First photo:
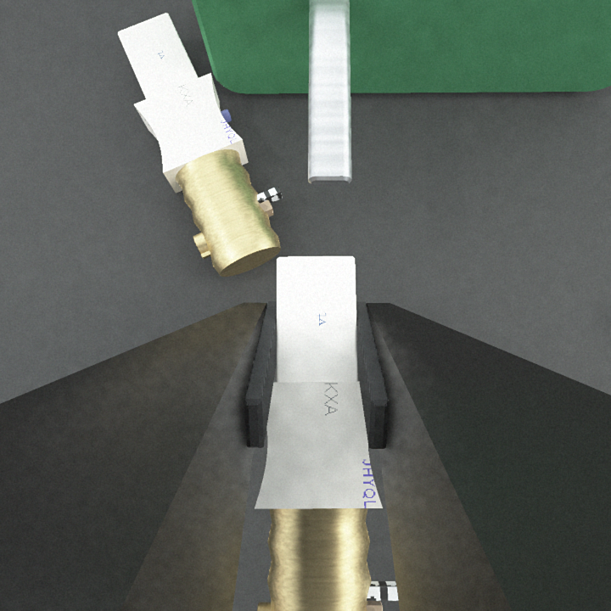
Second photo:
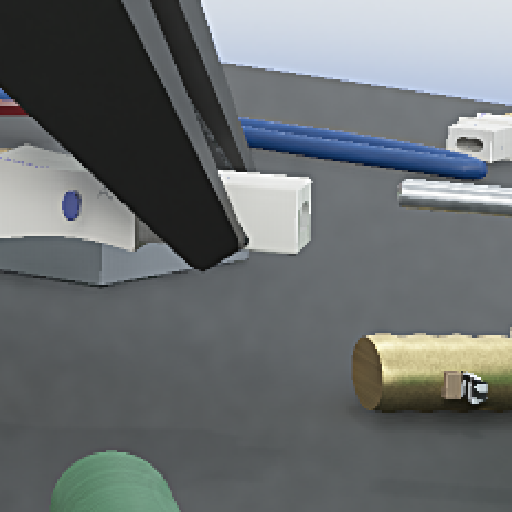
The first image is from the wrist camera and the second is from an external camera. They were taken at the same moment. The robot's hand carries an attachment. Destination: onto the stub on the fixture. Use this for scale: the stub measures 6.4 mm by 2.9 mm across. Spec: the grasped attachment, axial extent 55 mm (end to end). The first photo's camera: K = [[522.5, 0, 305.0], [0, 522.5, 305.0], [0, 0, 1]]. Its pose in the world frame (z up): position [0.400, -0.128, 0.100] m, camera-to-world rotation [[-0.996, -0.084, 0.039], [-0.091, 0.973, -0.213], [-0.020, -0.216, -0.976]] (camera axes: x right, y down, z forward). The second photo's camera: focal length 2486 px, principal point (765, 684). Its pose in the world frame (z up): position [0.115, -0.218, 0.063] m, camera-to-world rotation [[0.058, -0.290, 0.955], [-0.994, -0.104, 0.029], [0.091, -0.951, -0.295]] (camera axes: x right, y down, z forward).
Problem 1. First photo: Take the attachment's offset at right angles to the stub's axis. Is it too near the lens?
No

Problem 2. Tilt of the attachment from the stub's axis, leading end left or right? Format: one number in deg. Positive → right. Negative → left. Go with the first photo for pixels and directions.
-0.7

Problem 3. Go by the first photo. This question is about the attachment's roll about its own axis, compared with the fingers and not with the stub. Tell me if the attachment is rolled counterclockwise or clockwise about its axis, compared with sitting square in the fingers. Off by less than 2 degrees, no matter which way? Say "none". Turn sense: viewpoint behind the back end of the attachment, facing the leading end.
none
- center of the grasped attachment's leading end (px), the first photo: (315, 263)
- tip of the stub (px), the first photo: (329, 183)
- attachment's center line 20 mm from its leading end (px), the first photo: (317, 400)
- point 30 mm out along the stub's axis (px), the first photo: (330, 390)
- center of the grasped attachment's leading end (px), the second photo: (304, 216)
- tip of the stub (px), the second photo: (400, 192)
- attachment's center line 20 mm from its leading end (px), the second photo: (129, 201)
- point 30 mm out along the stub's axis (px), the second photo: (136, 169)
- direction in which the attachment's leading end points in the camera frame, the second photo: [1.00, 0.07, 0.06]
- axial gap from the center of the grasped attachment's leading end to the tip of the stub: 11.1 mm
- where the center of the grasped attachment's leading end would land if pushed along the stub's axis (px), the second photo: (400, 224)
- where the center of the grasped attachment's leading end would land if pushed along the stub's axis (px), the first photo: (315, 194)

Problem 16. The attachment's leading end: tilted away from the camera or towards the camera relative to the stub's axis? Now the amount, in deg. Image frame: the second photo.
0.7 degrees away

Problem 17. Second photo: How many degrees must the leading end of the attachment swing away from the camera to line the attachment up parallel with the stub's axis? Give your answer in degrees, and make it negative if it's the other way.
-0.7
